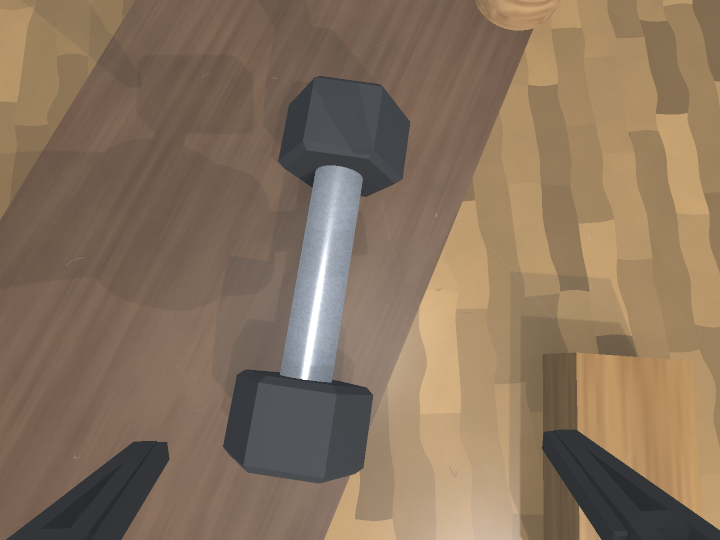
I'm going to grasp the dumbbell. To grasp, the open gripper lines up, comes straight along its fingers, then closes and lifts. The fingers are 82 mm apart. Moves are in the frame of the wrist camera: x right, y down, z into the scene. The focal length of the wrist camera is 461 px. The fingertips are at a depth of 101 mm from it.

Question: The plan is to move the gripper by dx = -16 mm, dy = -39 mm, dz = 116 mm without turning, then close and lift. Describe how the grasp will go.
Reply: It slips out of the fingers as they lift.

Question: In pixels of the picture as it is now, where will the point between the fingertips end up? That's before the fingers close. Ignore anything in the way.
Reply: [324, 268]

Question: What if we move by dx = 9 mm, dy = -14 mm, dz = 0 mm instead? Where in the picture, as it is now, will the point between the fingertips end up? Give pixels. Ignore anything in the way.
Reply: [397, 380]

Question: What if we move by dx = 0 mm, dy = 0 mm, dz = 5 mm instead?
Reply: [356, 436]

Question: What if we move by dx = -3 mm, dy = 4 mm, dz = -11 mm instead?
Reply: [340, 487]

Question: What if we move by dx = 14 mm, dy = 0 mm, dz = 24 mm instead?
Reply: [408, 411]

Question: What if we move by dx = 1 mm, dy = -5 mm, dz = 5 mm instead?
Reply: [362, 416]

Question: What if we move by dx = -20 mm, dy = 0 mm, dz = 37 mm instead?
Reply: [290, 397]

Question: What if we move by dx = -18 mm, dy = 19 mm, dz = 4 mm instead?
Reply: [276, 522]
